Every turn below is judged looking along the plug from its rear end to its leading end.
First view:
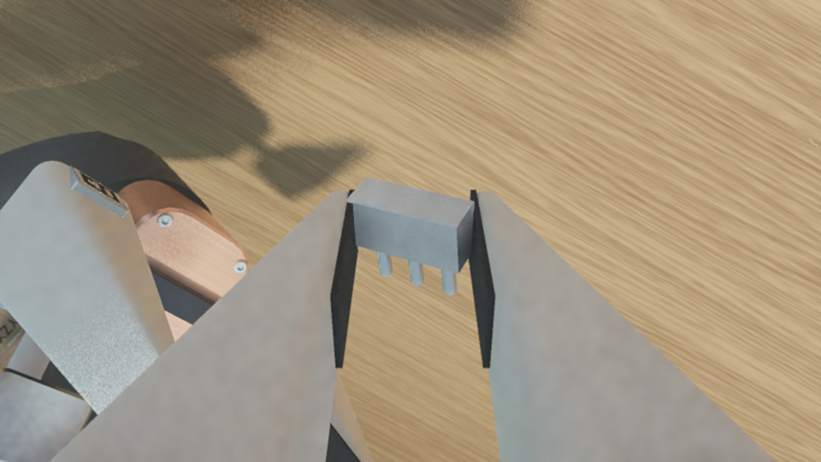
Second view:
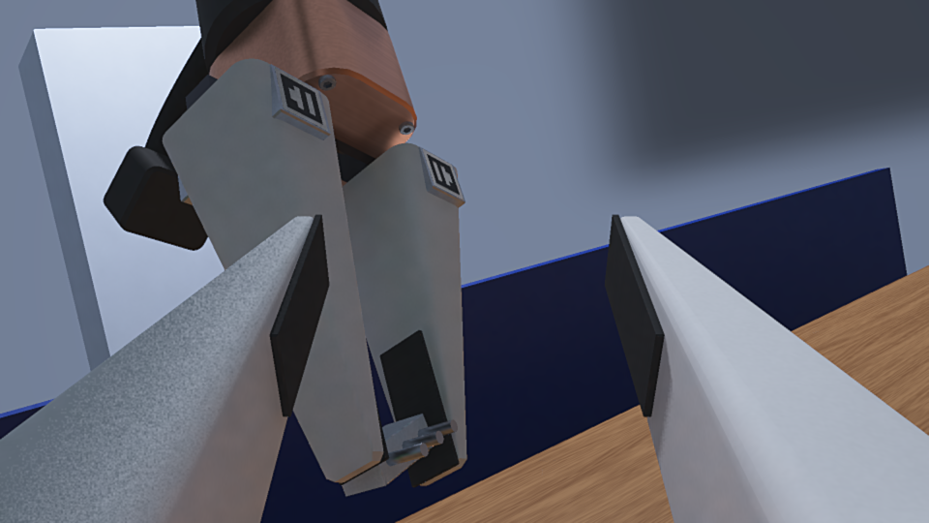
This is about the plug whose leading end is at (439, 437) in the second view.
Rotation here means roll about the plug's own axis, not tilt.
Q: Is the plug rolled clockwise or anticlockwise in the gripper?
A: clockwise

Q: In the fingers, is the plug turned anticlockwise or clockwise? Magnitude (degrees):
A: clockwise, 26°
